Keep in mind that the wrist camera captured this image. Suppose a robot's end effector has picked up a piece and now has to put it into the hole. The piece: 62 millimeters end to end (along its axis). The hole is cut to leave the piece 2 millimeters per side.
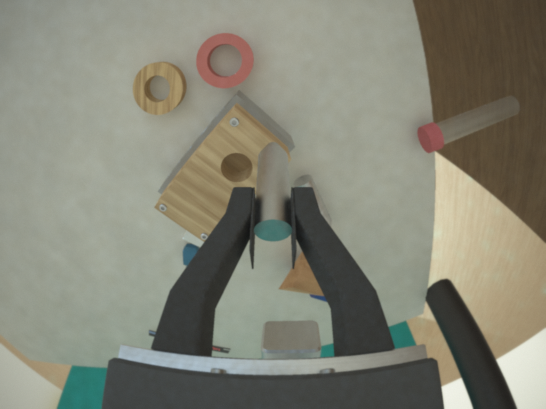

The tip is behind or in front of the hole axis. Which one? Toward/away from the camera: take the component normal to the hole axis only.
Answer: in front

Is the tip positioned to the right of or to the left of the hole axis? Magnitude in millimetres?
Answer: 22.3 mm right

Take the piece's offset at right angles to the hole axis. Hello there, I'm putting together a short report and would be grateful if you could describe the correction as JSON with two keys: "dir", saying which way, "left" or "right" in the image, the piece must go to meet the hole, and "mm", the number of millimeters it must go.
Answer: {"dir": "left", "mm": 22.3}

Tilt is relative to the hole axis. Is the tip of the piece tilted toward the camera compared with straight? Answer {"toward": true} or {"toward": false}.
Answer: {"toward": true}

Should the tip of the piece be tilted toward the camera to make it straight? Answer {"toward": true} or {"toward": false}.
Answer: {"toward": false}

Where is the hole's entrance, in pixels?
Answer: (236, 167)

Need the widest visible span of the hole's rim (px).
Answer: 32

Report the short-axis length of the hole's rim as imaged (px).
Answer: 29

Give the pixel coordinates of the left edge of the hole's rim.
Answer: (220, 167)

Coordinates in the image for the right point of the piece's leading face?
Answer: (279, 147)

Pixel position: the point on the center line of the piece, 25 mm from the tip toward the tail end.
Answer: (272, 175)

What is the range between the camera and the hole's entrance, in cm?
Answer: 18.2 cm

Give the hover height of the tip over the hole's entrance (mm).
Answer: 8.6

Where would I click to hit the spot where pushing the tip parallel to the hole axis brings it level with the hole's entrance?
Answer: (272, 142)

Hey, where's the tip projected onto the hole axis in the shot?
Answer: (235, 173)

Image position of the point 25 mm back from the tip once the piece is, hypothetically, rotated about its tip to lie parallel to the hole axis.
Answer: (275, 162)
